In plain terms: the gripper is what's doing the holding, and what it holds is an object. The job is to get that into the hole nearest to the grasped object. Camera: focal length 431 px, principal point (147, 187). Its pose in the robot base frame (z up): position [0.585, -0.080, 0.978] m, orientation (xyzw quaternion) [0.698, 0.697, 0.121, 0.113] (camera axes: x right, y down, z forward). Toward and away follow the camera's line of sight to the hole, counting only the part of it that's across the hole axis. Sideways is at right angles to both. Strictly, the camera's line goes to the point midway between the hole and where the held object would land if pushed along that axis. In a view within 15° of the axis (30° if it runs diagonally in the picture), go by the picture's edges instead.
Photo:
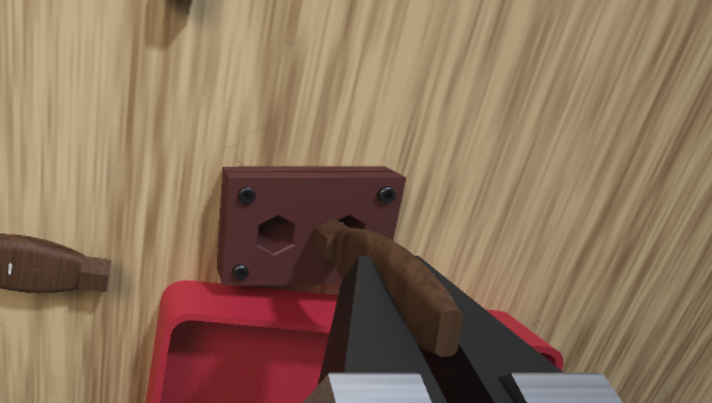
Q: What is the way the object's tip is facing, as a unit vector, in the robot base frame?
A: [0.10, 0.01, -0.99]
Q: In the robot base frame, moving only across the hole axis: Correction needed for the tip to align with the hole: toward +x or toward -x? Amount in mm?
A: -x, 0.3 mm
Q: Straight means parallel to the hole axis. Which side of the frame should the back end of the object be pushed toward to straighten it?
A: Left
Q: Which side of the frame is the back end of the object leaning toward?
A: Right
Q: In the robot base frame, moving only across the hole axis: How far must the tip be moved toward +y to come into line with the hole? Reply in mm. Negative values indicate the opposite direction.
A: +5.1
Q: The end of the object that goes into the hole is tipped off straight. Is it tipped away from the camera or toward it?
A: away
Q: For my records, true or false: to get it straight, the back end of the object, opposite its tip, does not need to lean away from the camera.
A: False
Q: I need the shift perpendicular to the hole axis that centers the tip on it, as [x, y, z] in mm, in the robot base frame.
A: [-0.3, 5.1, 0.0]
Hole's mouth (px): (346, 235)
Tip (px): (331, 237)
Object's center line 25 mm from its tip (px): (370, 269)
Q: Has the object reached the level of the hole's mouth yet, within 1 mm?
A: Yes
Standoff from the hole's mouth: 0.7 mm
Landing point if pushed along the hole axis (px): (330, 236)
